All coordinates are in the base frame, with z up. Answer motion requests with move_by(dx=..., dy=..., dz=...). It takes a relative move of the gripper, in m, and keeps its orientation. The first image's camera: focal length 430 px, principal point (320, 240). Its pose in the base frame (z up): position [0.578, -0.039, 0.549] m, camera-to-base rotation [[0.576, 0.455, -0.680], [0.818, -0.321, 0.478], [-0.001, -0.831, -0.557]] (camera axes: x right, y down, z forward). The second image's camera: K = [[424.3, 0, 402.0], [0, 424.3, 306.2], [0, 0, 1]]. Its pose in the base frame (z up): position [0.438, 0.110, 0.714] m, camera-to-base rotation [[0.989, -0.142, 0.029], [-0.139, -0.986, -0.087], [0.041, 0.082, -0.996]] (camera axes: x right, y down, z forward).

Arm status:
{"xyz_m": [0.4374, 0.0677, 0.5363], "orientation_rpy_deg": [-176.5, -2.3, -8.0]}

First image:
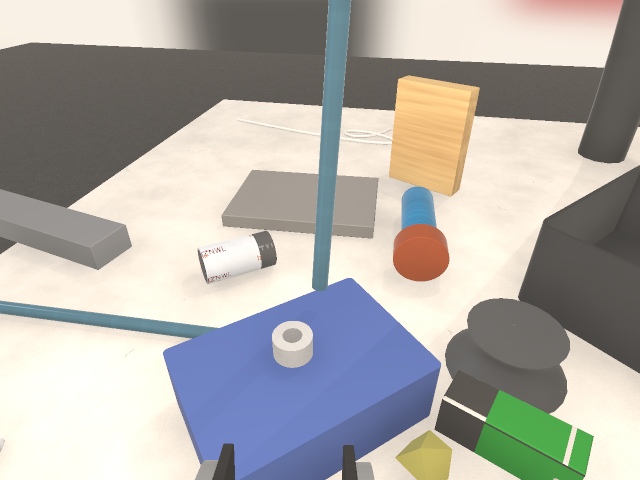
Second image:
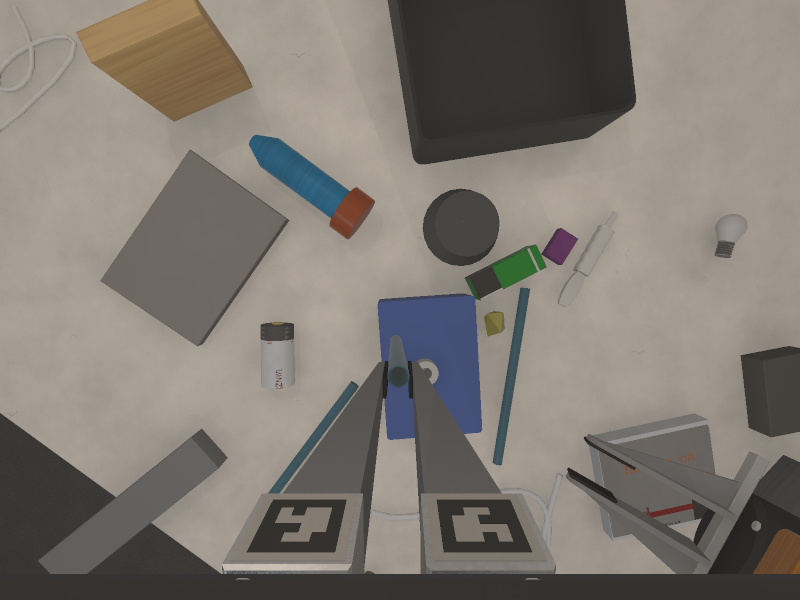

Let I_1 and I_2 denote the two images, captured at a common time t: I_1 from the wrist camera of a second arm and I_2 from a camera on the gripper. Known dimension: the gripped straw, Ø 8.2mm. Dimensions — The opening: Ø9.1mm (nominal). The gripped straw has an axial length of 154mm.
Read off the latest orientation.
[-176.5, -2.3, -8.0]
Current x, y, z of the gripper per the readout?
[0.4374, 0.0677, 0.5363]
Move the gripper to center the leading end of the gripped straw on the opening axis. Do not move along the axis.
move_by(dx=0.0187, dy=-0.0283, dz=0.0000)
